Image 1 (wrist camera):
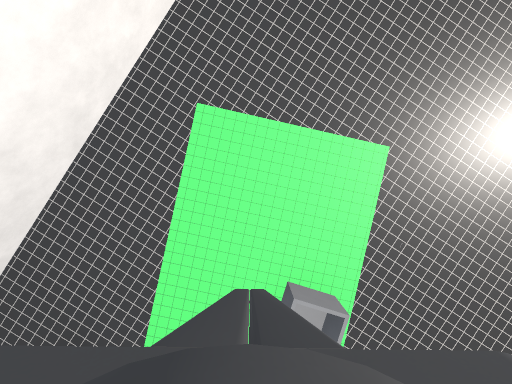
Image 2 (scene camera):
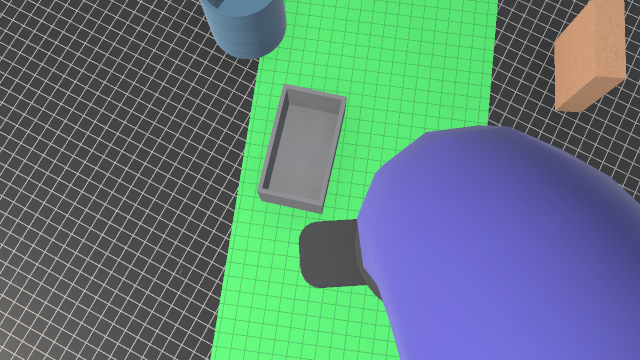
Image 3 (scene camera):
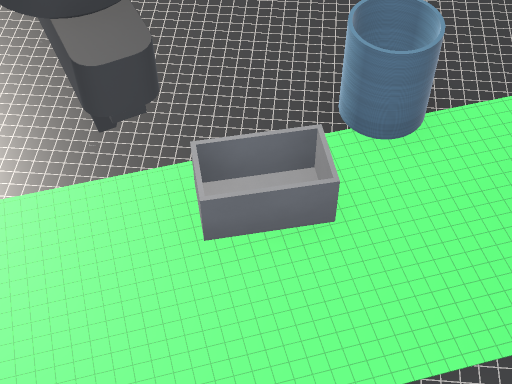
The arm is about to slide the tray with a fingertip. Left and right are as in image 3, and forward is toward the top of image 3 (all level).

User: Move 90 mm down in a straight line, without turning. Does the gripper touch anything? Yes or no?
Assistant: No
